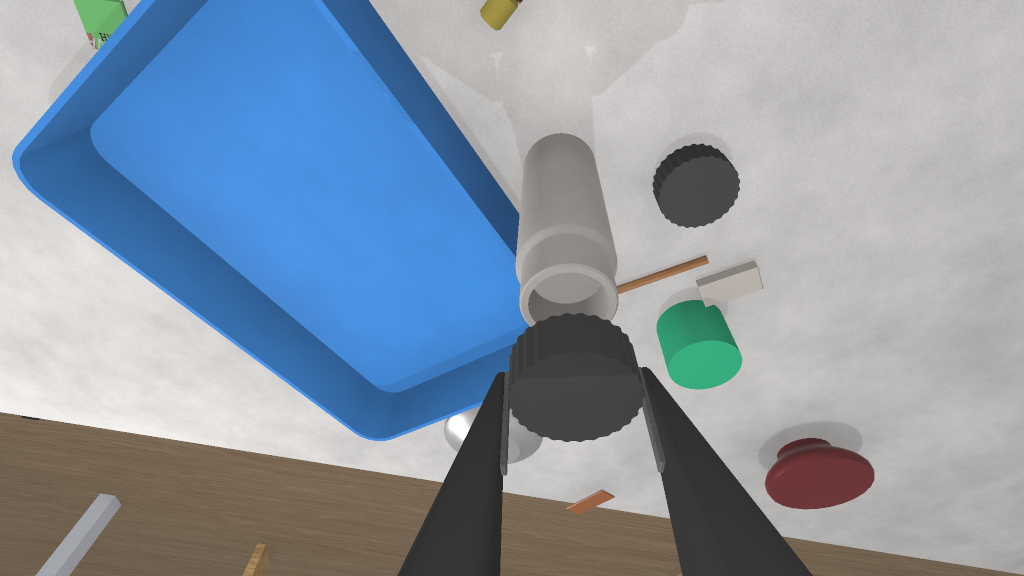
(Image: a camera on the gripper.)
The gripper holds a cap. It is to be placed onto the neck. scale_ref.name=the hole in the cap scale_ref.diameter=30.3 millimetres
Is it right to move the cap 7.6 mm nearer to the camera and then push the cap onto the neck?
Yes. It's already straight, so go ahead.
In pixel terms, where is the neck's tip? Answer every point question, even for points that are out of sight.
(568,305)
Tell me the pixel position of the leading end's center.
(571,360)
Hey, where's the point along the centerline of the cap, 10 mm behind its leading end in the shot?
(574,388)
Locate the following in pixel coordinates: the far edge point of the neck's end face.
(570,339)
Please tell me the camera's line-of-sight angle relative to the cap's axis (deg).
45.4 degrees
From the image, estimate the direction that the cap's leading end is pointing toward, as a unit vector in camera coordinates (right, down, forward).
[0.03, -0.59, 0.81]
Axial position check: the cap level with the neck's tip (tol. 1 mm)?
No
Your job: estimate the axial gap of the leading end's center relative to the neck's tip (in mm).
14.6 mm
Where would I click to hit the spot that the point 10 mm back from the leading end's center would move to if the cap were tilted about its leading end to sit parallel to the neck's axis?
(573,389)
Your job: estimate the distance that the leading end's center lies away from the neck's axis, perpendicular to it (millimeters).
7.6 mm
